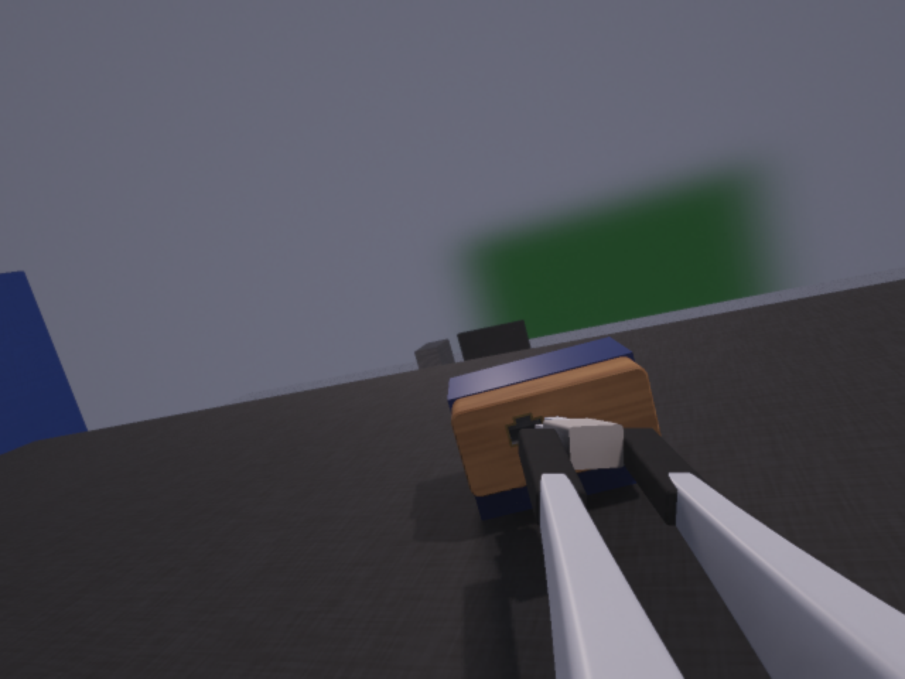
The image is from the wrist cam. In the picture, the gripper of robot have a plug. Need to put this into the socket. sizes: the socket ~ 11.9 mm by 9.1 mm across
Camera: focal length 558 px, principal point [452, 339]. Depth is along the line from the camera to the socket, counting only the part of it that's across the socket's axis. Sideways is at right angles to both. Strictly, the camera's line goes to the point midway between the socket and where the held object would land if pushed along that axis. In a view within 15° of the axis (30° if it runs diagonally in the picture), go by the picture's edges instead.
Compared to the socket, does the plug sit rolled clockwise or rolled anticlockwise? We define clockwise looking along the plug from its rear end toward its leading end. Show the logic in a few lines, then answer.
Across its leading end, its midline runs from [551, 420] to [552, 446]
Matched to the socket, that would run from [548, 420] to [555, 446]
So it's rolled about 14° clockwise
Answer: clockwise
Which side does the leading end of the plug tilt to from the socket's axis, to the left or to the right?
left
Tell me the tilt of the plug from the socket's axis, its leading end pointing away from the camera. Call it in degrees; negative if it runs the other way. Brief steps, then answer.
Leading end at [551, 433]
30 mm back along its center line: [585, 443]
If it were straight, that would be at [567, 469]
The difference has a component of 16.4 px nearer to the camera
At about 3.33 px/mm, that's 16.4 / 3.33 = 4.9 mm
Its rear end leans asin(4.9 / 30) = 9° that way, so its leading end points further from the camera
Answer: +9
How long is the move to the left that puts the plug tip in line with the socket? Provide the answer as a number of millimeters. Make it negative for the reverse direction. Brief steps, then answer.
Leading end at [551, 433], socket at [526, 431]
Gap along the axis ≈ 8.1 mm
Pushed straight in, it lands at [548, 425]
Its miss has a component of 22.4 px to the right
Scale that way ≈ 2.85 px/mm
Offset = 22.4 / 2.85 = 7.9 mm
Answer: +7.9
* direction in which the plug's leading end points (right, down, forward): [-0.15, 0.07, 0.99]
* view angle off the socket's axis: 20 deg
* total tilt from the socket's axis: 17 deg
